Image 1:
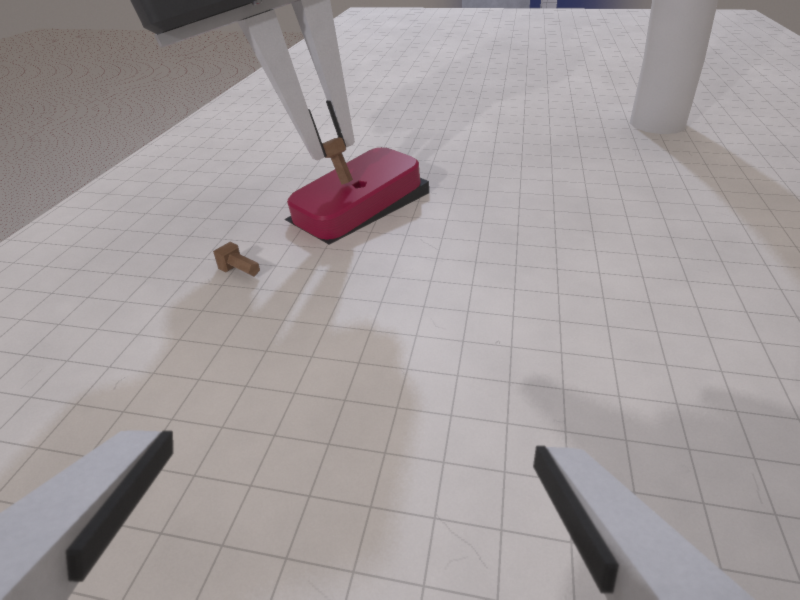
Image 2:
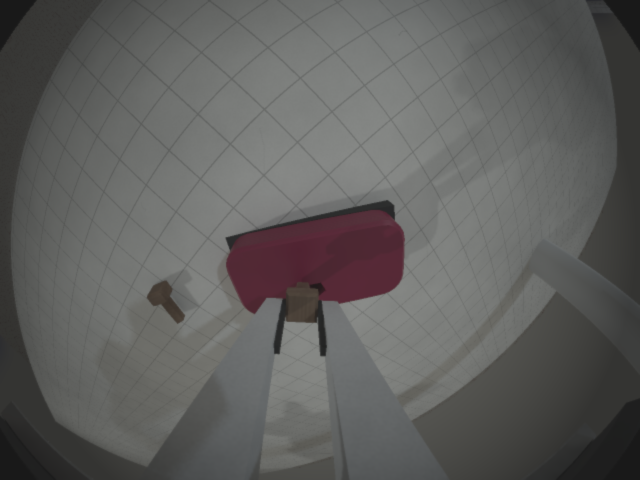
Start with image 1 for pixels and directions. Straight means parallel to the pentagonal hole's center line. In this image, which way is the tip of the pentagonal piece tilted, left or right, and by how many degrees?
Right, 12.0 degrees
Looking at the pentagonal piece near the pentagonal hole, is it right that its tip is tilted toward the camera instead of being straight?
Yes
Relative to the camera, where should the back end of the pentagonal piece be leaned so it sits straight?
Toward the camera
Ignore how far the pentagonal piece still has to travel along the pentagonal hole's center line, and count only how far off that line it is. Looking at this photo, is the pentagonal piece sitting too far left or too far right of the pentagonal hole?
It's sitting too far left.
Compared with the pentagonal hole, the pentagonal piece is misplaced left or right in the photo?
Left
